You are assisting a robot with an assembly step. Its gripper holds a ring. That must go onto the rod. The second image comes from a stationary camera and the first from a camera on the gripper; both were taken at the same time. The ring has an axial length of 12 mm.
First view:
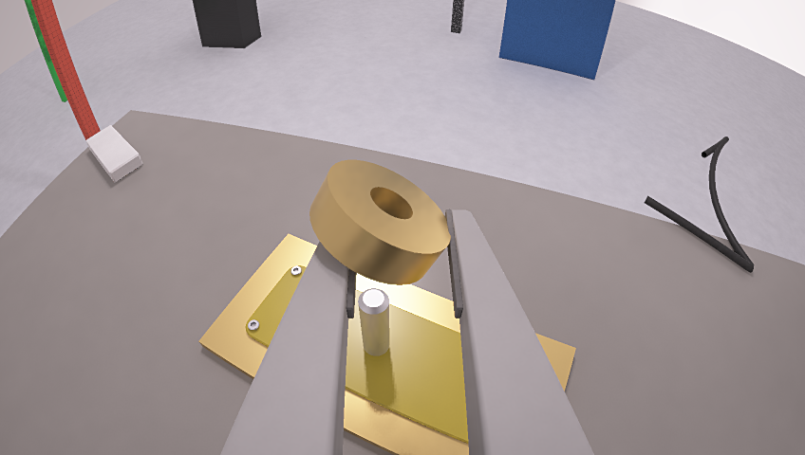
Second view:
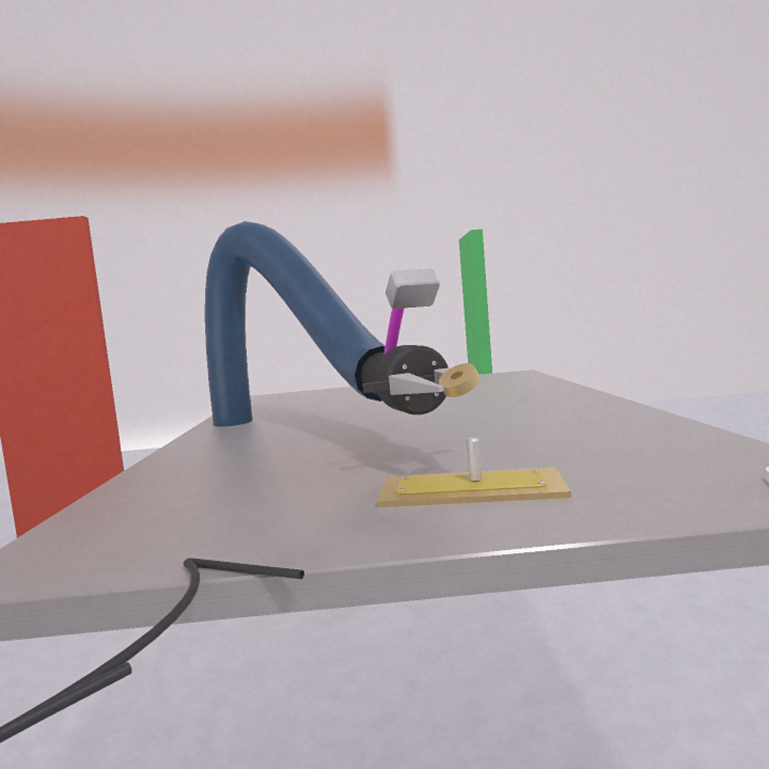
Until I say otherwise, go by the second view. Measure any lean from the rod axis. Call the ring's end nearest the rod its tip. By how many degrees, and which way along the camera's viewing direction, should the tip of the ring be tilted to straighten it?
24.3° toward the camera

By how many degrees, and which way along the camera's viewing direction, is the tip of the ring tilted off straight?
24.3° away from the camera

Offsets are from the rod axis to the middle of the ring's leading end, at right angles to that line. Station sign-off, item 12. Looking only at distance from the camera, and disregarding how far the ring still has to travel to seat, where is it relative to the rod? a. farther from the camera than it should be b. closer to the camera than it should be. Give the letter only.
a

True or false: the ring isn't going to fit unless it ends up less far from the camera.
True

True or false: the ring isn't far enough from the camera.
False

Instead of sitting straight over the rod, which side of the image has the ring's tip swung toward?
Right

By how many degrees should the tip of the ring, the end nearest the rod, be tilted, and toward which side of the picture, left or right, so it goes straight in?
19.8° to the left

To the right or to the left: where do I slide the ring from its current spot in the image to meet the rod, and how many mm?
To the right, 6.4 mm
